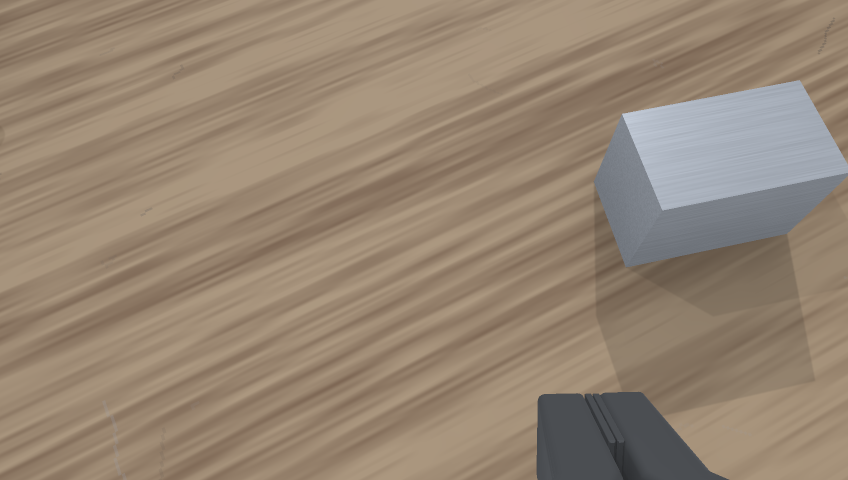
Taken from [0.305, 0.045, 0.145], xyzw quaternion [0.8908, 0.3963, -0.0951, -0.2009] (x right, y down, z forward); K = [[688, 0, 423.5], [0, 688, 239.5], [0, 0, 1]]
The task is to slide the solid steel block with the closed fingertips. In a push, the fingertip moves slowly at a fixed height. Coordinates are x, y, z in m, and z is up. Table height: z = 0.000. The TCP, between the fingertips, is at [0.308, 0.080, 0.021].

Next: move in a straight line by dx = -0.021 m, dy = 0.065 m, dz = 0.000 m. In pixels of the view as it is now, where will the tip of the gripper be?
[724, 150]

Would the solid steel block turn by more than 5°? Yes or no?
Yes

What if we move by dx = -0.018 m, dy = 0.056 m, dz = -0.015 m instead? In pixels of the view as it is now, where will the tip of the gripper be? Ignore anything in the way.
[681, 217]

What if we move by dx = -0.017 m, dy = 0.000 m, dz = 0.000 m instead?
[521, 366]
